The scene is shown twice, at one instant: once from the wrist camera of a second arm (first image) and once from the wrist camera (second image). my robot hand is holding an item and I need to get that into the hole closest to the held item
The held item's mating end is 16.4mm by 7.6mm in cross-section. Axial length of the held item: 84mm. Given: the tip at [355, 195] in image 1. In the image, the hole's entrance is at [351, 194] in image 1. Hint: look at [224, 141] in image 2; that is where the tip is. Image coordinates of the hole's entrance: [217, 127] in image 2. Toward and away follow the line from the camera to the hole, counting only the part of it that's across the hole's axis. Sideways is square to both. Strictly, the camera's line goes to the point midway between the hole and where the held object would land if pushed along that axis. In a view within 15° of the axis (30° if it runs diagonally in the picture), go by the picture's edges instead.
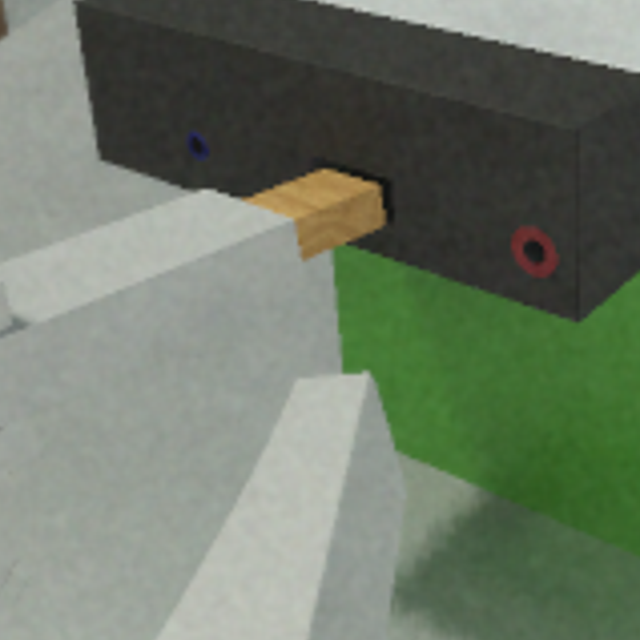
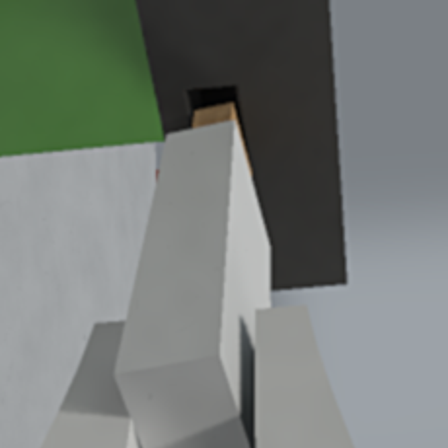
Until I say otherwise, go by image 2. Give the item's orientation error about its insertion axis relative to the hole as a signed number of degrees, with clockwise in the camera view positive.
-7°
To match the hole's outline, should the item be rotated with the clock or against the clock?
with
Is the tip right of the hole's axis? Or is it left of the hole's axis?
Right
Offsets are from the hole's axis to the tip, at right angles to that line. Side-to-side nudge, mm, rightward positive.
-1.5 mm
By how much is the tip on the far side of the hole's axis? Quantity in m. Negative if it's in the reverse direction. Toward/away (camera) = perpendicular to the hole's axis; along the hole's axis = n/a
+0.0024
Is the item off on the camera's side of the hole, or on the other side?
the other side
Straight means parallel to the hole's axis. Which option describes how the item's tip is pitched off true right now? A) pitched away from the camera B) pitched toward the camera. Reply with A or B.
A
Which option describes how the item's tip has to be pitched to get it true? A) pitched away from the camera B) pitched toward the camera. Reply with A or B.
B
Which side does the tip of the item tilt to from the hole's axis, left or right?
Right
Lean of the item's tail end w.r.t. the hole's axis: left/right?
Left
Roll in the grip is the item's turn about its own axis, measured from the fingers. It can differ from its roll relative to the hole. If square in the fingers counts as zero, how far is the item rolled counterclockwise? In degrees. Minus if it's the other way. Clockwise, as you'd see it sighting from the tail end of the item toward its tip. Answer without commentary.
+7
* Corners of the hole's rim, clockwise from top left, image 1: [311, 158], [389, 181], [392, 231], [316, 206]
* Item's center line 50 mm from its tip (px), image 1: [90, 304]
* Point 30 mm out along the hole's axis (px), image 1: [226, 263]
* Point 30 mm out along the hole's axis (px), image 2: [214, 226]
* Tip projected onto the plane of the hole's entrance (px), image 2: [224, 136]
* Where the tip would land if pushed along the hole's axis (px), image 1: [362, 192]
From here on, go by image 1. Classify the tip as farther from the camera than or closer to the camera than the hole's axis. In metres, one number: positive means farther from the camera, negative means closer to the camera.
-0.0027
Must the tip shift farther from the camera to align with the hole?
Yes
